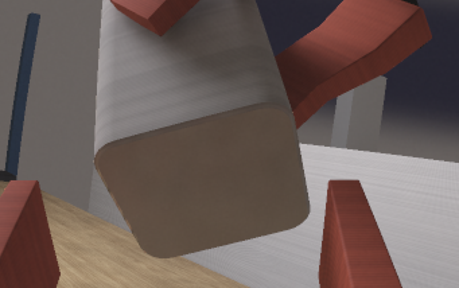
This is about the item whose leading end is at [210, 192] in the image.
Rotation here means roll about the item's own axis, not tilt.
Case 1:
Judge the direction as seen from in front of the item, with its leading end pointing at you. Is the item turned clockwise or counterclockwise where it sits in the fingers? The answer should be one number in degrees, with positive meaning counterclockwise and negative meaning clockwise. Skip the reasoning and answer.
-16
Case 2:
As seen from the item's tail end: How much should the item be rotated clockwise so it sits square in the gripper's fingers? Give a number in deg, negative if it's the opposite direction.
+16
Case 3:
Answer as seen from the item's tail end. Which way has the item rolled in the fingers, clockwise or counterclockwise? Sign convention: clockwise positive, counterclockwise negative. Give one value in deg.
-16
